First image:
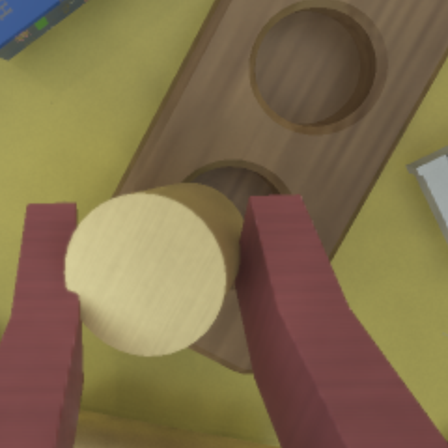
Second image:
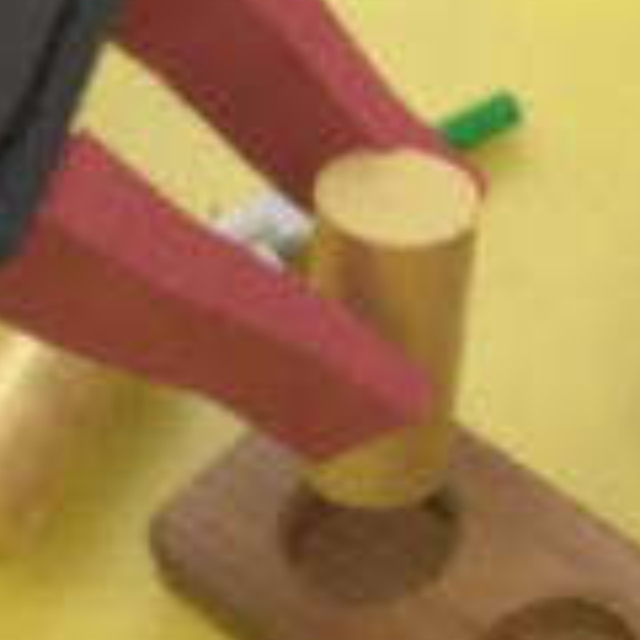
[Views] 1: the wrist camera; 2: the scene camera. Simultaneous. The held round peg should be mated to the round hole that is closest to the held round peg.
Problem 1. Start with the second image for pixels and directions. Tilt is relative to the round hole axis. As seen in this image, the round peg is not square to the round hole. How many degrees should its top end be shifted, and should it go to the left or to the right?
12 degrees, to the left

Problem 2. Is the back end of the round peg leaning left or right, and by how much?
Right, 12°

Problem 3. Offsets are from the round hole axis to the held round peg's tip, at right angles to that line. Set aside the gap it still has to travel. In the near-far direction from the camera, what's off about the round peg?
It's too far from the camera.

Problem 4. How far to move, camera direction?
10.2 mm toward the camera.

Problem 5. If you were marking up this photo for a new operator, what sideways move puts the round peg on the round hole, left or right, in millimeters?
Left, 2.4 mm

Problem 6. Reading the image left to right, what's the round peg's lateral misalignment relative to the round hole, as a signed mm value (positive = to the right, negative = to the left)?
+2.4 mm

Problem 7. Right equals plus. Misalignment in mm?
2.4 mm

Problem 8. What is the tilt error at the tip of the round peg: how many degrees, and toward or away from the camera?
13° toward the camera

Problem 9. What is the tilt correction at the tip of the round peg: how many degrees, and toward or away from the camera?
13° away from the camera
